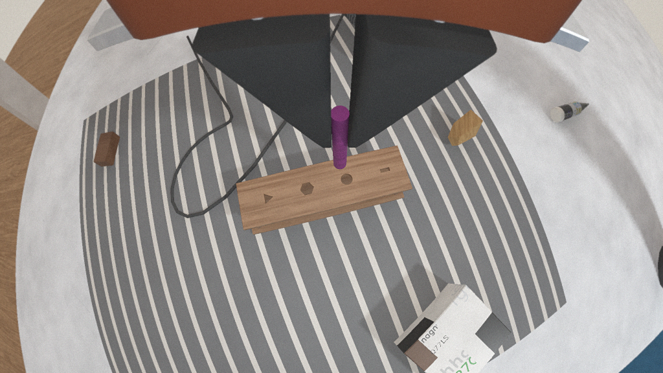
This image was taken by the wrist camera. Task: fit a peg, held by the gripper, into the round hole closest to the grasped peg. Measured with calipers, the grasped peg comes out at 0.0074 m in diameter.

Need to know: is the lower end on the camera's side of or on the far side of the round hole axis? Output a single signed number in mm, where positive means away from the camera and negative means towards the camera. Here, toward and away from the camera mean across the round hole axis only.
1.0

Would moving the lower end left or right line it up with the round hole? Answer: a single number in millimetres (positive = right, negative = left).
5.1

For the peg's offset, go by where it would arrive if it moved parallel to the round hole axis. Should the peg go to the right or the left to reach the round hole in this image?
The right

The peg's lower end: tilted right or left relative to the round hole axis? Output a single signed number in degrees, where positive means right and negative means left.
1.5

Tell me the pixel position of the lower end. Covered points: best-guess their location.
[339, 163]

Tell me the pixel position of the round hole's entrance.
[346, 179]

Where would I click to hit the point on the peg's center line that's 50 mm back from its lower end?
[339, 116]

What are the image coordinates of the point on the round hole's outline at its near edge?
[346, 184]

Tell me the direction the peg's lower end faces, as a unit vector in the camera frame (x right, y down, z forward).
[0.03, 0.29, 0.96]

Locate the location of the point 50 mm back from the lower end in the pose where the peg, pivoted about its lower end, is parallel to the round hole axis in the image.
[343, 116]
